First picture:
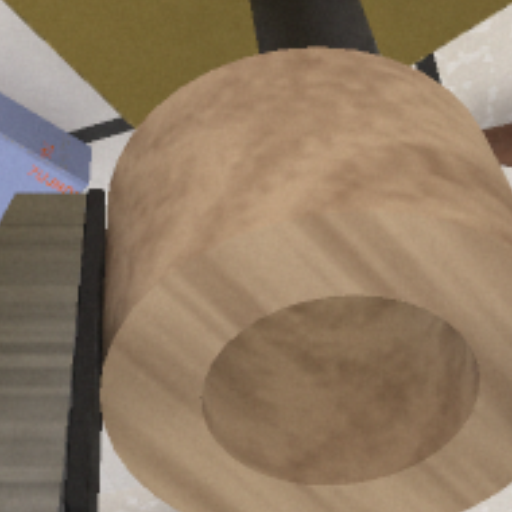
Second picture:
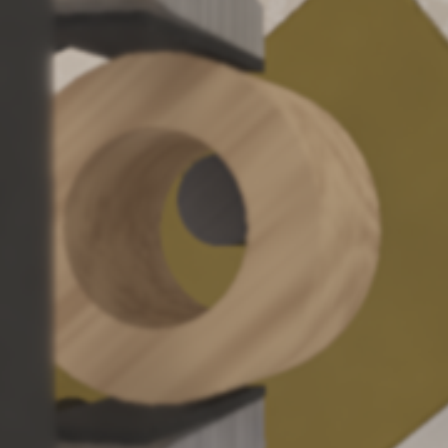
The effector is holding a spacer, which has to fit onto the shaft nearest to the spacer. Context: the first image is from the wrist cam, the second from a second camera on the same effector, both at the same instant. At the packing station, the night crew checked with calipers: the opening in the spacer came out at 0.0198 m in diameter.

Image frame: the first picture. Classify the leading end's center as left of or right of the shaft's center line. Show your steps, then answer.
Leading end at [299, 210], shaft at [335, 117]
Gap along the axis ≈ 6.6 mm
Pushed straight on, it lands at [290, 162]
Its miss has a component of 53.3 px left
Scale that way ≈ 10.85 px/mm
Offset = 53.3 / 10.85 = 4.9 mm
Answer: left

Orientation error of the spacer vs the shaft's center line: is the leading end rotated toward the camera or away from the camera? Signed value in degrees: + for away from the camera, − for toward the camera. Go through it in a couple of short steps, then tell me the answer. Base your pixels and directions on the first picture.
If it were straight, the spacer would be seen about 43° from end-on
It's seen about 42° from end-on
Its tail end leans 43 - 42 = 1° toward the camera, so its leading end points away from the camera
Answer: 1

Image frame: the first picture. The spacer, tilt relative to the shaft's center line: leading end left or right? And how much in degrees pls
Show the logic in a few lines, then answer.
Leading end at [299, 210]
10 mm back along its center line: [317, 293]
If it were straight, that would be at [316, 295]
The difference has a component of 1.6 px right
At about 12.58 px/mm, that's 1.6 / 12.58 = 0.1 mm
Its tail end leans asin(0.1 / 10) = 1° that way, so its leading end points left
Answer: left, 1°

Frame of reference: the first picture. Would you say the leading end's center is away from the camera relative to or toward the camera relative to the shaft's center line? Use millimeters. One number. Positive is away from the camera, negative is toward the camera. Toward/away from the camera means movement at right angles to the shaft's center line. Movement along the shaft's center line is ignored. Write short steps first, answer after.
The first picture: leading end at [299, 210], shaft at [335, 117]
The second picture: leading end at [238, 230], shaft at [220, 199]
Let g be the gap along the axis, d the offset away from the first picture's camera, and s the offset to the right in the first picture
s ≈ -4.9 mm
In the first picture it looks 7.1 mm out along the axis: 0.62 g + 0.79 d + 0.03 s = 7.1
In the second picture it looks -2.3 mm out along the axis: 0.41 g - 0.86 d + 0.29 s = -2.3
Solving: g = 6.5 mm, d = 4.1 mm
Answer: 4.1

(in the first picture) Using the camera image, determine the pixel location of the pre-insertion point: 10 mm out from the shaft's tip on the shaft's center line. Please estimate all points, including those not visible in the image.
[354, 190]

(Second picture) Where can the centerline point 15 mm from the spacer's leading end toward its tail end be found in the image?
[177, 228]

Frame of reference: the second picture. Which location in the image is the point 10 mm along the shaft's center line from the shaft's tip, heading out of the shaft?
[184, 197]

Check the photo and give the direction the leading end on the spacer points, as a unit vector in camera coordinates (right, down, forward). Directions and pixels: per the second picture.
[0.21, -0.01, 0.98]

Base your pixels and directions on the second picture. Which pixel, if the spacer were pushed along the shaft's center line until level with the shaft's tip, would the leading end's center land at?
[260, 230]

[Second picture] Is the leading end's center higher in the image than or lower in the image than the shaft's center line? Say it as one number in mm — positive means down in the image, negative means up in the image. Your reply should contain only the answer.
3.5

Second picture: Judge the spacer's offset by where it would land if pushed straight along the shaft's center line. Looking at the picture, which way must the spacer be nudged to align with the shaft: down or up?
Up
